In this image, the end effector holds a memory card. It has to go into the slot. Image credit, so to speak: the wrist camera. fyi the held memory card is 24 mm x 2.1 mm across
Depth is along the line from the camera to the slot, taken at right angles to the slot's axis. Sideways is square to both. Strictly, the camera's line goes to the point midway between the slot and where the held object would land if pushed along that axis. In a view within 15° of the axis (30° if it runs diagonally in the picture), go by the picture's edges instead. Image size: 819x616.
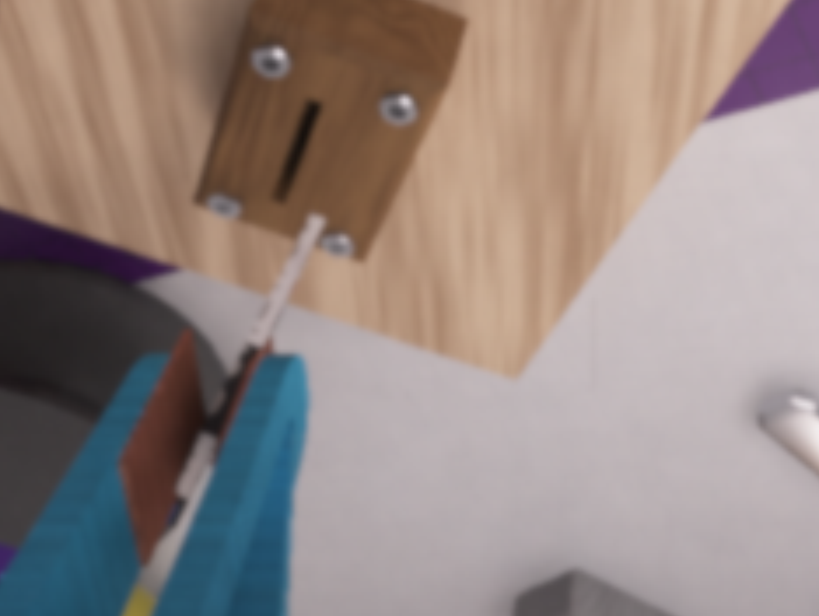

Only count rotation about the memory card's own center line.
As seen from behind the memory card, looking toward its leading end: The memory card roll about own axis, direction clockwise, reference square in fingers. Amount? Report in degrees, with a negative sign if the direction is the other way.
+25
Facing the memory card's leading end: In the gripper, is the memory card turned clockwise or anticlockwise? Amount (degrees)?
Anticlockwise, 25 degrees
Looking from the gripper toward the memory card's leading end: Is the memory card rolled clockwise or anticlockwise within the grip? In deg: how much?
Clockwise, 25 degrees
